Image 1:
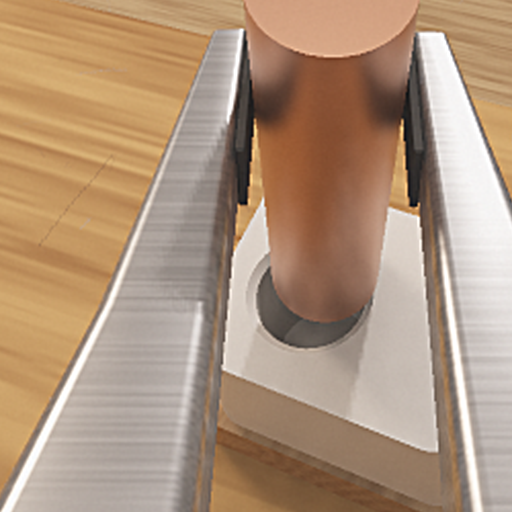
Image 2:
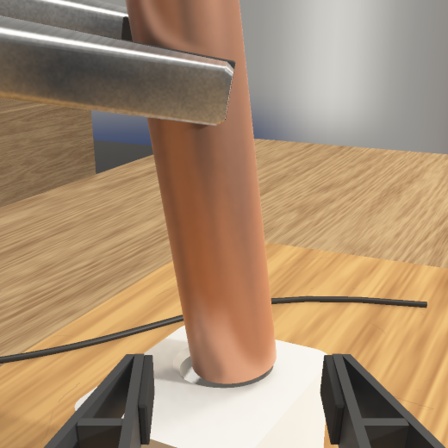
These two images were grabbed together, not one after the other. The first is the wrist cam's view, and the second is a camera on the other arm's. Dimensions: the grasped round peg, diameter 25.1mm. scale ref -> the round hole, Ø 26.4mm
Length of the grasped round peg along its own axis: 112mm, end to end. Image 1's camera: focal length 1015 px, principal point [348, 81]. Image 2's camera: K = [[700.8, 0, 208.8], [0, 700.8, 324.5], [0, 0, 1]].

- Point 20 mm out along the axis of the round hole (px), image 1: [298, 251]
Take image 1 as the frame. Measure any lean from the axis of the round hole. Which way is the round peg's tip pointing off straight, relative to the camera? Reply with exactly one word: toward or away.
away
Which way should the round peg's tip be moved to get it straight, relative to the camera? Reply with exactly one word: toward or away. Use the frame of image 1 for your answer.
toward
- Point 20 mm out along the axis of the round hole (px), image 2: [223, 301]
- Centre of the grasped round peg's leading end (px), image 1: [325, 270]
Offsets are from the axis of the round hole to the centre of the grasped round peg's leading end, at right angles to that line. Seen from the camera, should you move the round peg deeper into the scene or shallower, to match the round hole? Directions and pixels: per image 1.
Shallower
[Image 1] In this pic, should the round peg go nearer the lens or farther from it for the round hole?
Nearer
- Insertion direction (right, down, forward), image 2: [0.01, 0.91, 0.42]
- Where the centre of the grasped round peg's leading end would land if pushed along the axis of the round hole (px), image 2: [234, 369]
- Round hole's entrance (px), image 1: [309, 292]
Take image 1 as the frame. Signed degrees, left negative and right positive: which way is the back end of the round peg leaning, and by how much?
+5°
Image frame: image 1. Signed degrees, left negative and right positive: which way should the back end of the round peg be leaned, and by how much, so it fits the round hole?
-5°
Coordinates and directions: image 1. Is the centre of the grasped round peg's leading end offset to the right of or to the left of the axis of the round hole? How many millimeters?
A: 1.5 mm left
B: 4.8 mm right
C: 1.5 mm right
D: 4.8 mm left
B
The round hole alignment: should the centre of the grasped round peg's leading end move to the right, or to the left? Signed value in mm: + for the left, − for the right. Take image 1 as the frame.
+4.8
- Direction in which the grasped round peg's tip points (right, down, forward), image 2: [0.14, 0.85, 0.51]
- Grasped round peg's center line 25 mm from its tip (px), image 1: [326, 227]
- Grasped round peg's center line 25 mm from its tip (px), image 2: [223, 283]
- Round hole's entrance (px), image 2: [223, 362]
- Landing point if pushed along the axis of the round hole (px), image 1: [327, 277]
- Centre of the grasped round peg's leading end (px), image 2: [234, 358]
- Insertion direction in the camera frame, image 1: [0.09, 0.61, 0.79]
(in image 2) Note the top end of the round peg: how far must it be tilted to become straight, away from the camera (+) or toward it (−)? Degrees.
6°
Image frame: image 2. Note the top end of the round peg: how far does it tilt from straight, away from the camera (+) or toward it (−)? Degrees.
-6°
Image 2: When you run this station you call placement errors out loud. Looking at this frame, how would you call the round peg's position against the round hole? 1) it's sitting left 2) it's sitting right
2
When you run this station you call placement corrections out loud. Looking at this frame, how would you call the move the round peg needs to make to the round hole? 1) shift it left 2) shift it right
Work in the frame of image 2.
1
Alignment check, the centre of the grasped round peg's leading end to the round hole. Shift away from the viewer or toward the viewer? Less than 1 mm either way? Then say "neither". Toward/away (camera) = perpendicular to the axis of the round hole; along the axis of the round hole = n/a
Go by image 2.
Away
